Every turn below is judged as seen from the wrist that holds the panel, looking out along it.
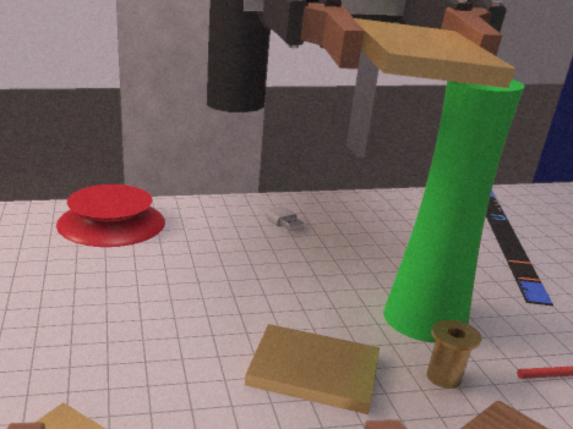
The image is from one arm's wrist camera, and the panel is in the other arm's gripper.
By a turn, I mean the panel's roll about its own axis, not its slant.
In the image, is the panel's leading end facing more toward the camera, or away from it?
Toward
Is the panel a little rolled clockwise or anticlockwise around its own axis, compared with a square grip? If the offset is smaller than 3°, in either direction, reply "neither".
Anticlockwise
